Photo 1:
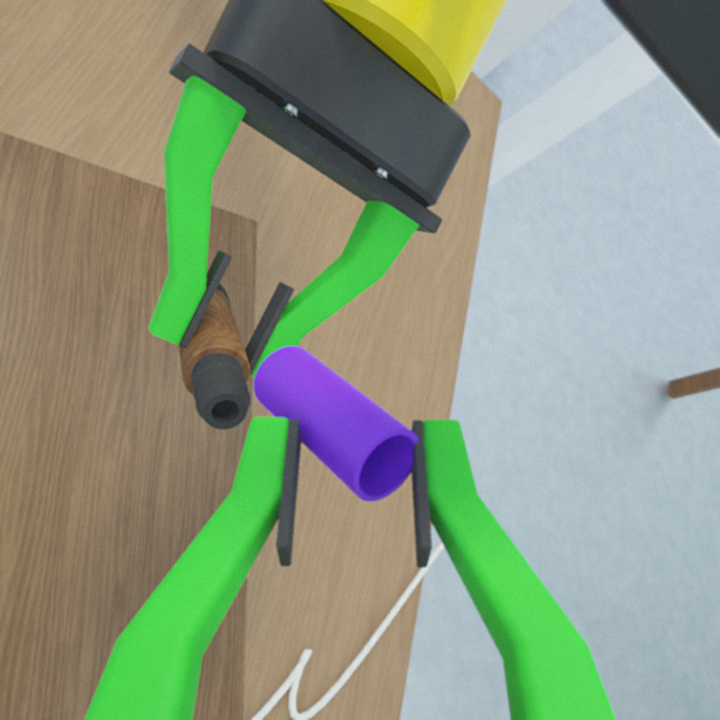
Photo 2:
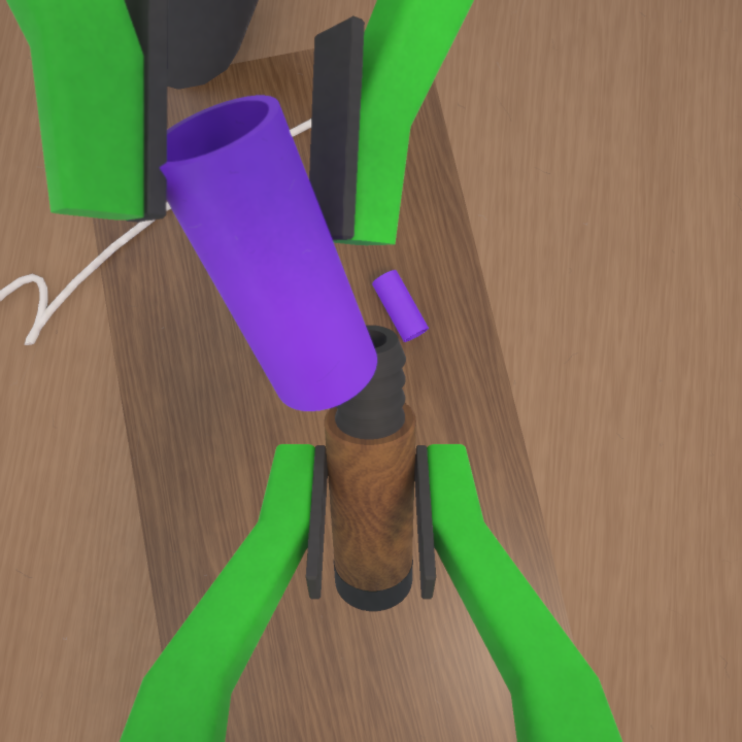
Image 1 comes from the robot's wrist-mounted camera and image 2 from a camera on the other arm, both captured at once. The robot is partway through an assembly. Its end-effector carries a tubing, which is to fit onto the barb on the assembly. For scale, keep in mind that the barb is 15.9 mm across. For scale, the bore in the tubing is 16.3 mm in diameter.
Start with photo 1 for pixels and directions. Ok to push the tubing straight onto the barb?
No. Swing the tubing's back end 19° left and 3° to the near side, pivoting on its leading end. Shift the tubing 18.3 mm left and 8.2 mm to the far side. Then push it straight on.
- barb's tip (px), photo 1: (225,411)
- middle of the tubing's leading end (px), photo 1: (283,376)
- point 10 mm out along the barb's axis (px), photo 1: (230,432)
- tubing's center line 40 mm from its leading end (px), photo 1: (372,452)
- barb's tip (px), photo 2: (368,339)
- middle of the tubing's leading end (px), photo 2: (326,371)
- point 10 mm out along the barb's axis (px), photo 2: (367,295)
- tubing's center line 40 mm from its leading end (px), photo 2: (230,169)
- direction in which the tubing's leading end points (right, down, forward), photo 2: [0.28, 0.70, 0.66]
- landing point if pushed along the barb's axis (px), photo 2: (327,390)
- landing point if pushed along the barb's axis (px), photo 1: (281,369)
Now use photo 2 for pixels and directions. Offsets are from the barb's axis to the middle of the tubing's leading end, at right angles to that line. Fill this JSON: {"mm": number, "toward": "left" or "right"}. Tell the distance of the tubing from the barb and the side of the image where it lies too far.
{"mm": 8.3, "toward": "left"}
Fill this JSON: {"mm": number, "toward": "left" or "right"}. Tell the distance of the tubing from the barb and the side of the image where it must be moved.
{"mm": 8.3, "toward": "right"}
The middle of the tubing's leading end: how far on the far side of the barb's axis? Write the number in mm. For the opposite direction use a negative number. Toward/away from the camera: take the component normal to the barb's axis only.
-18.2
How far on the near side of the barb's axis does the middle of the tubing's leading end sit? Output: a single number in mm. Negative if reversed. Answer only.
18.2
